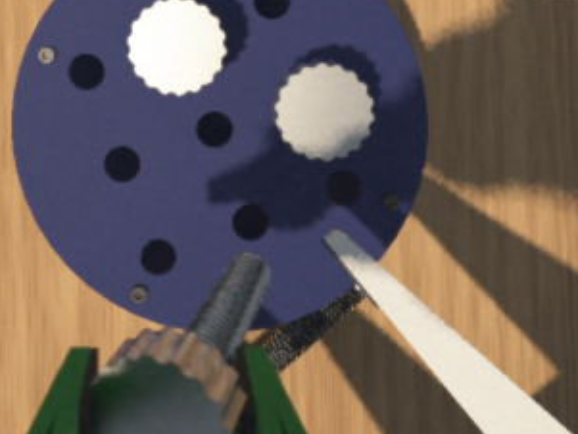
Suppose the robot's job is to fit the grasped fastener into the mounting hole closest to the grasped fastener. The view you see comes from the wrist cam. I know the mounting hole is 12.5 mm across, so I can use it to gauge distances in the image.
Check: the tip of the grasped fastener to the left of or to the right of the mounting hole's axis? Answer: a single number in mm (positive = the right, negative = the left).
-3.3

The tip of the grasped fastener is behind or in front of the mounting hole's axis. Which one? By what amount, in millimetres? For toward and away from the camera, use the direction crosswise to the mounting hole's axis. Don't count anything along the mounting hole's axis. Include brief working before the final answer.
Tip at (250, 273), mounting hole at (250, 222)
Gap along the axis ≈ 46.1 mm
Pushed straight in, it lands at (237, 210)
Its miss has a component of 14.5 px toward the viewer
Scale that way ≈ 2.96 px/mm
Offset = 14.5 / 2.96 = 4.9 mm
Answer: in front, 4.9 mm

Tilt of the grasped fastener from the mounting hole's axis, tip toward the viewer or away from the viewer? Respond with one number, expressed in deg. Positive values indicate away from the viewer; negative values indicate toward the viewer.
4

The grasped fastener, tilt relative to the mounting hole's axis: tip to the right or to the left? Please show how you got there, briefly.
Tip at (250, 273)
50 mm back along its center line: (188, 380)
If it were straight, that would be at (273, 392)
The difference has a component of 81.0 px to the left
At about 5.1 px/mm, that's 81.0 / 5.1 = 15.9 mm
Its back end leans asin(15.9 / 50) = 19° that way, so its tip points to the right
Answer: right

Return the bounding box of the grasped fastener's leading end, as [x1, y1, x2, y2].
[229, 252, 271, 294]
